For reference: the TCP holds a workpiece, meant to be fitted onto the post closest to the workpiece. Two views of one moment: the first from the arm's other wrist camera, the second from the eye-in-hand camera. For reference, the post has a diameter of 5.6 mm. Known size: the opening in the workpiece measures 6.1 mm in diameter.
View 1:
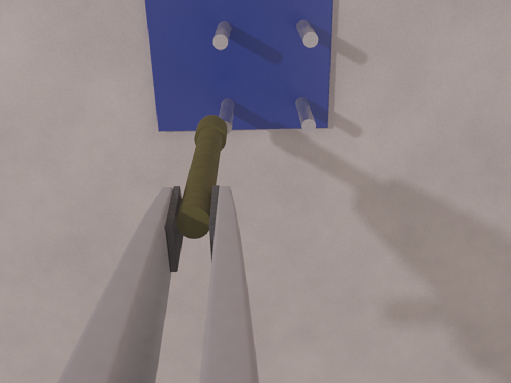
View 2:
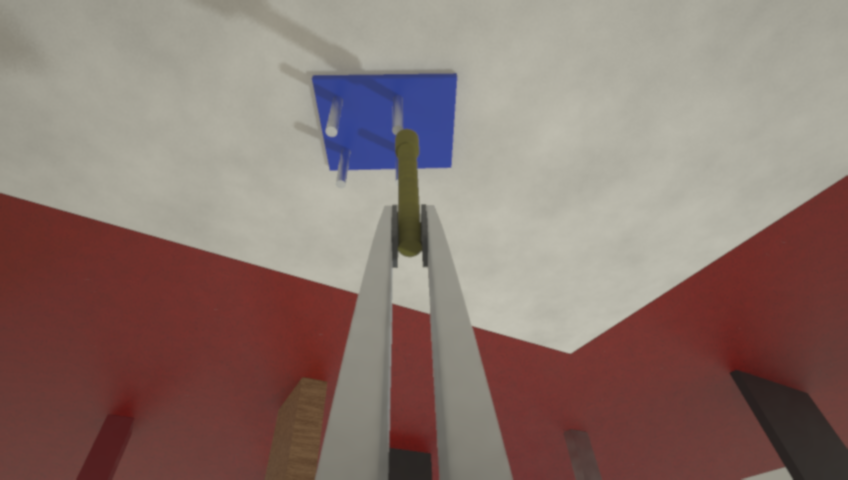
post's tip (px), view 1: [224, 127]
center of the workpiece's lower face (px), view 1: [212, 129]
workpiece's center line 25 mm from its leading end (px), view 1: [207, 153]
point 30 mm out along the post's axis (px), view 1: [220, 156]
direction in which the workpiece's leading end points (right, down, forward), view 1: [-0.01, -0.43, 0.90]
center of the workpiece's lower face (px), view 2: [406, 138]
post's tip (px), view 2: [397, 130]
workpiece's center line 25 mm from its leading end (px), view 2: [407, 169]
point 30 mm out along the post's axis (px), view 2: [398, 166]
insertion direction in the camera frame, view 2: [-0.05, -0.72, 0.70]
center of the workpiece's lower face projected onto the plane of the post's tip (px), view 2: [406, 132]
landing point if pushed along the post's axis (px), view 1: [213, 124]
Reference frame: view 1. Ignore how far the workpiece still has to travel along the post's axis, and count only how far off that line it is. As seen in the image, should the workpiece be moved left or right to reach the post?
Right
